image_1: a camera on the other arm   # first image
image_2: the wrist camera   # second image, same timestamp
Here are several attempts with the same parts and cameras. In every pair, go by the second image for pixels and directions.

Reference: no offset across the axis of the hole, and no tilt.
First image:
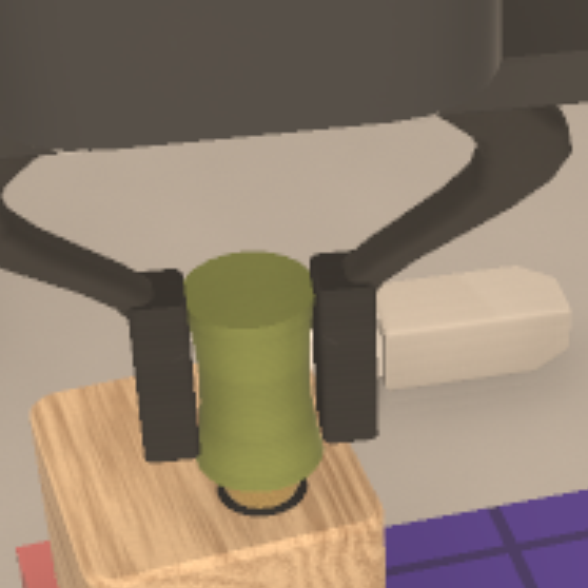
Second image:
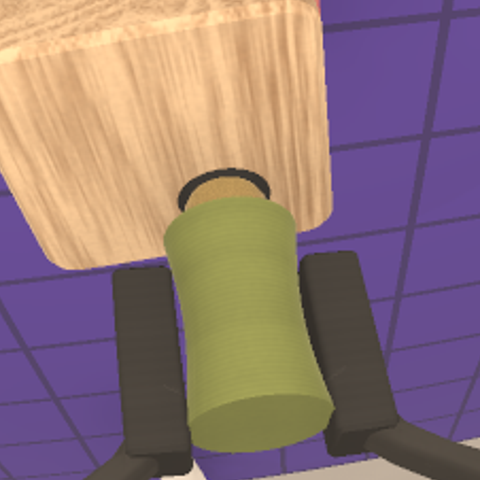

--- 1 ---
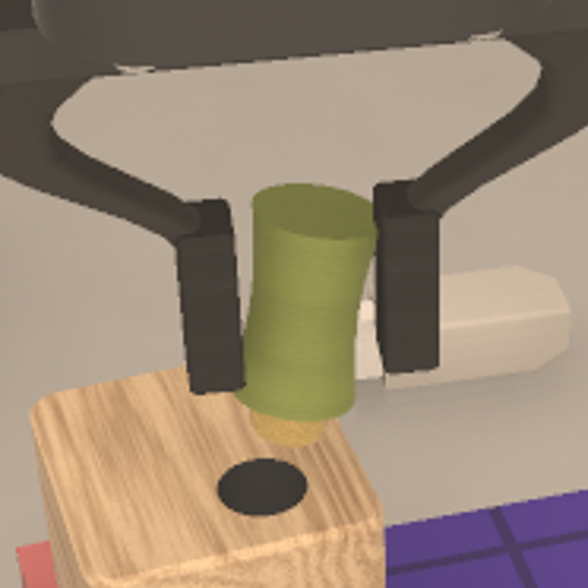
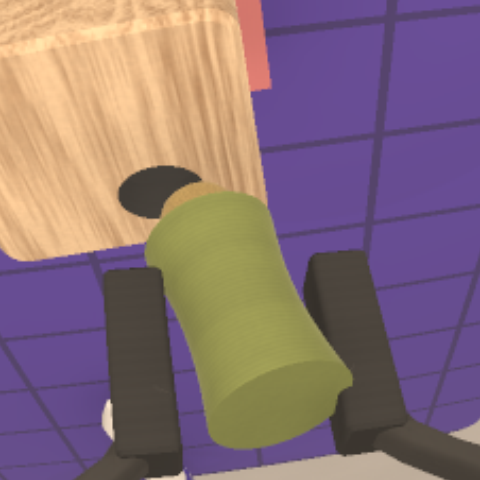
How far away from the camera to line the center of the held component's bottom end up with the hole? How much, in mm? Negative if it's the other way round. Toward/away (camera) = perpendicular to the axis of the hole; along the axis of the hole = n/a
+3.7
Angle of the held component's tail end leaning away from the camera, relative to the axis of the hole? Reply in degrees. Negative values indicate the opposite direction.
-7.1
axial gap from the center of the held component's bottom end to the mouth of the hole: 5.4 mm

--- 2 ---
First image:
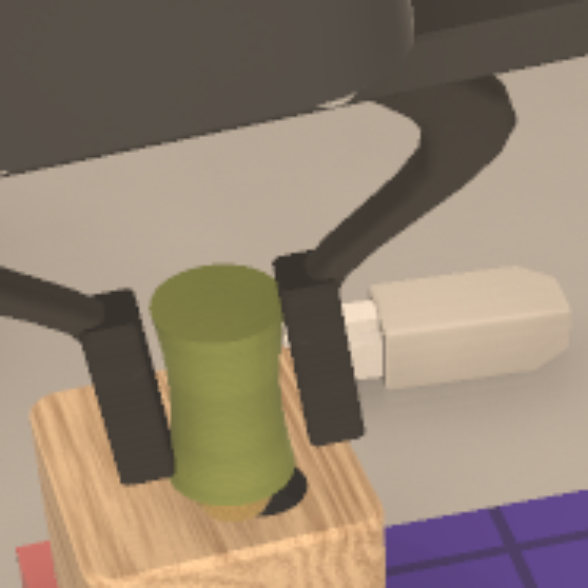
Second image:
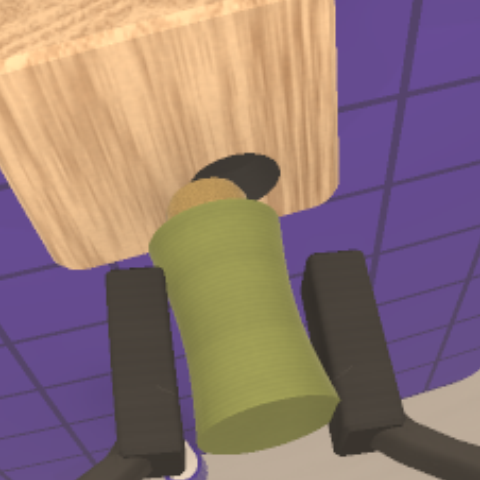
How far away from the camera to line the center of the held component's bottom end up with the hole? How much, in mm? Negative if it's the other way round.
-1.2
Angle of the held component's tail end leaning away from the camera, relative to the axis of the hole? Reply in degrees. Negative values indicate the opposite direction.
+0.2
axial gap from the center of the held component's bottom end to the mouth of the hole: 0.2 mm

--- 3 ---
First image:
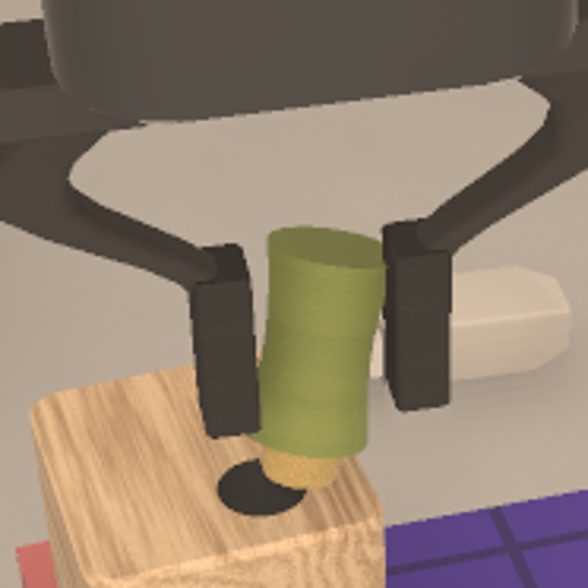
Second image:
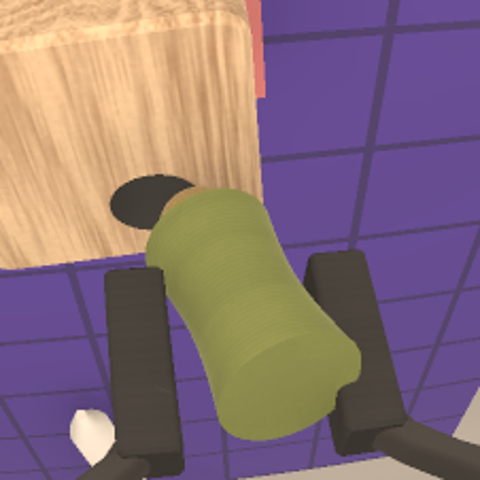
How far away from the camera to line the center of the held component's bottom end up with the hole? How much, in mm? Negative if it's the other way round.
-0.9
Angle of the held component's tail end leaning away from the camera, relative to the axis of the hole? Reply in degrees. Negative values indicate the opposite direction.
-14.3
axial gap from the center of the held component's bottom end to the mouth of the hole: 1.6 mm

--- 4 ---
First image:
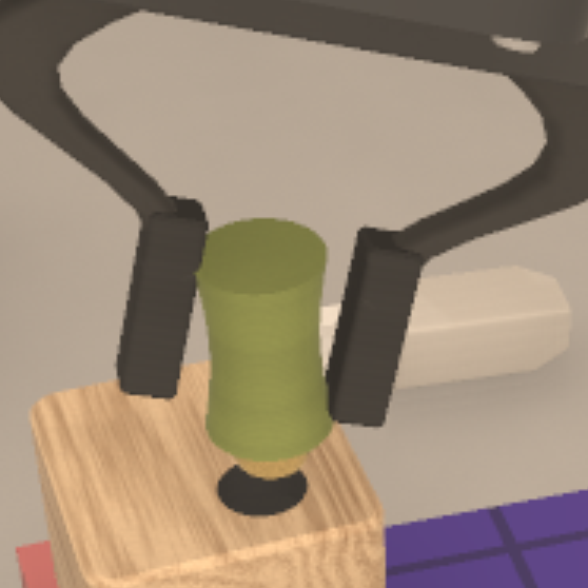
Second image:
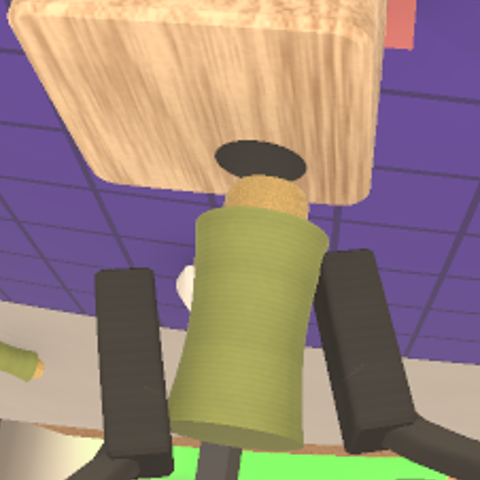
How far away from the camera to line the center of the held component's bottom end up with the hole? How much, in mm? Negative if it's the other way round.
+0.8
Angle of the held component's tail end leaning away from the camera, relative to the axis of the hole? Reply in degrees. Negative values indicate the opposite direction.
0.0
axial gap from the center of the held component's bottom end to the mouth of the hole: 3.9 mm

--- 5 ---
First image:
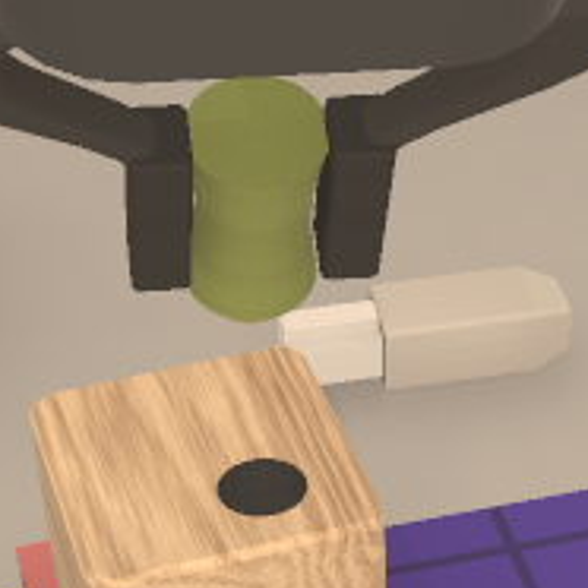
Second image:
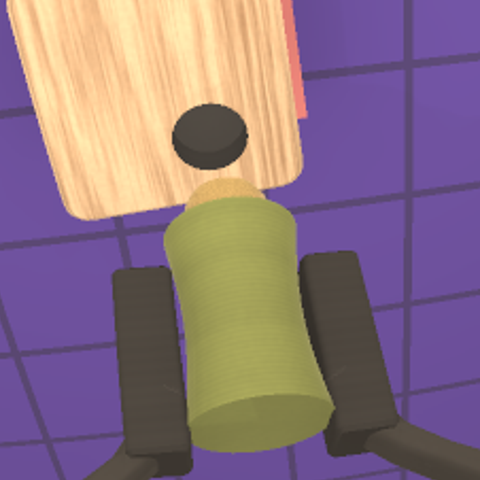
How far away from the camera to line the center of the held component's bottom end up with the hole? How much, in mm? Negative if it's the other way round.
+5.3
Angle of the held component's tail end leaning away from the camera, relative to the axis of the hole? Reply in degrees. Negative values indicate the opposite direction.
+20.7
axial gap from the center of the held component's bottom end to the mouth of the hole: 24.8 mm
